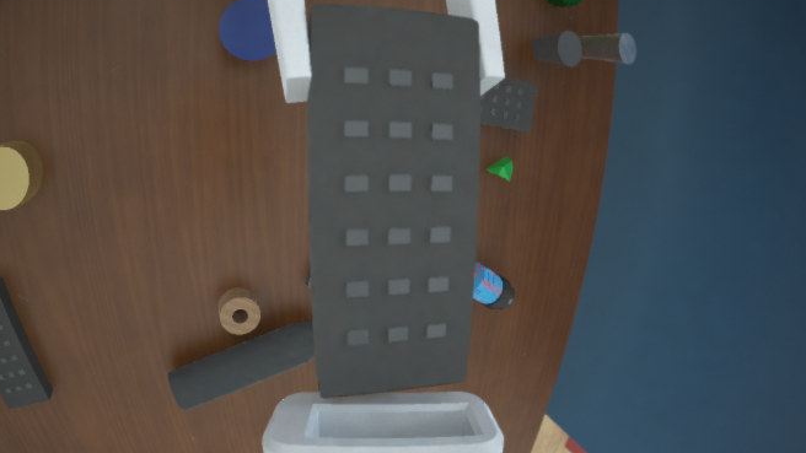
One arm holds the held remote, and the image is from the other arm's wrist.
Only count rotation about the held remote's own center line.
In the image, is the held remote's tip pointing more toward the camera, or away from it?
Away
